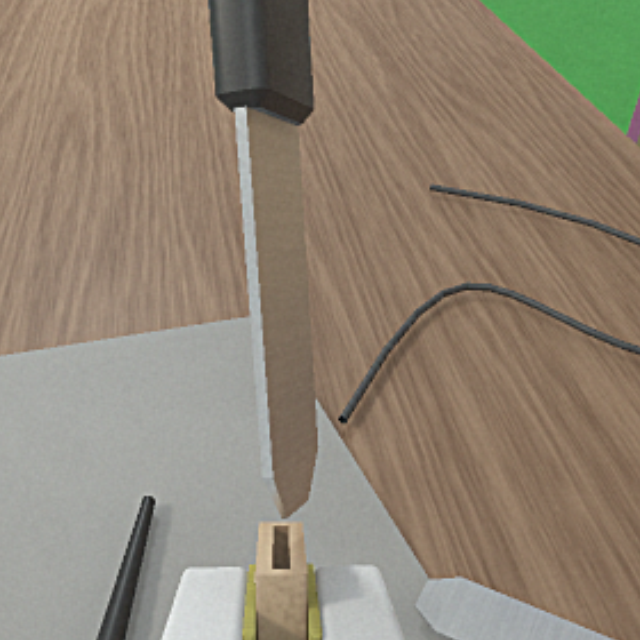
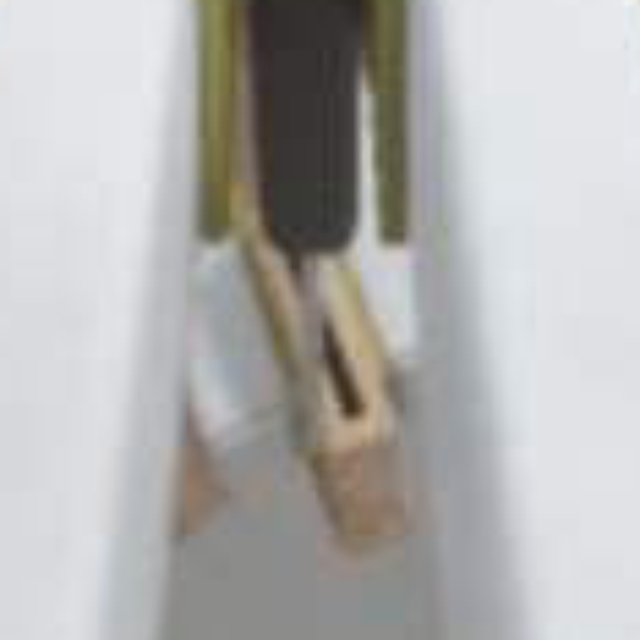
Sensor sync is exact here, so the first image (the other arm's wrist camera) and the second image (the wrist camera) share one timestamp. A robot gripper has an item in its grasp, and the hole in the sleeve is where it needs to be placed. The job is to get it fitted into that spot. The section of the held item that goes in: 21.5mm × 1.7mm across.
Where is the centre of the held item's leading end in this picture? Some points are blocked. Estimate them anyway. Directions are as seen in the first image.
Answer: [295, 509]

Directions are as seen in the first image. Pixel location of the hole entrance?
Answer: [281, 545]

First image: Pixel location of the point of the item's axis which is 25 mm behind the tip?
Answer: [285, 355]

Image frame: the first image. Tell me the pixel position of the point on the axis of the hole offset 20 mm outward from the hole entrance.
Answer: [279, 419]

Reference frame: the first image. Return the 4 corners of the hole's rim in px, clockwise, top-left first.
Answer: [272, 525], [288, 525], [290, 568], [272, 569]

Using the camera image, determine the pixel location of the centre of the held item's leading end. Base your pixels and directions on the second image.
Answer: [315, 365]

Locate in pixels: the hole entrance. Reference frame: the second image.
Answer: [318, 316]

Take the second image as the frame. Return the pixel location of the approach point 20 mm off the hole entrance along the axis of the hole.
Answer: [308, 254]

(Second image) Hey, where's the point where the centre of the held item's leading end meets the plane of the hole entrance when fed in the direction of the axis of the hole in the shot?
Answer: [317, 377]

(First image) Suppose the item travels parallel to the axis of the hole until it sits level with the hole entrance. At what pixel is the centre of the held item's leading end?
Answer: [295, 534]

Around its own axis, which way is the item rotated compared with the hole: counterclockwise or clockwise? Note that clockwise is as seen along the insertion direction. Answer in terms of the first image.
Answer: Clockwise

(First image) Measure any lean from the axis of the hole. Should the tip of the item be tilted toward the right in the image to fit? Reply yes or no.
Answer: no

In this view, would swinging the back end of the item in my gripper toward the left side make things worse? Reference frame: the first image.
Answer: Yes

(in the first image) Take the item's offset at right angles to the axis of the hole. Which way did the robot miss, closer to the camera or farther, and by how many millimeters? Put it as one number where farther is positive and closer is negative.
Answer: +6 mm

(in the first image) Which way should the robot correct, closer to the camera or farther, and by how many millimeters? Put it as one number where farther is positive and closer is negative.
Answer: -6 mm

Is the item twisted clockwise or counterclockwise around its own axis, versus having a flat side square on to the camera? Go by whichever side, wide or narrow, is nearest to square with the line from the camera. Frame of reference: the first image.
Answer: Clockwise

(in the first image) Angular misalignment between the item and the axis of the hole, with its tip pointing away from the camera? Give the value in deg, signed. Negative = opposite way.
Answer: 1.1
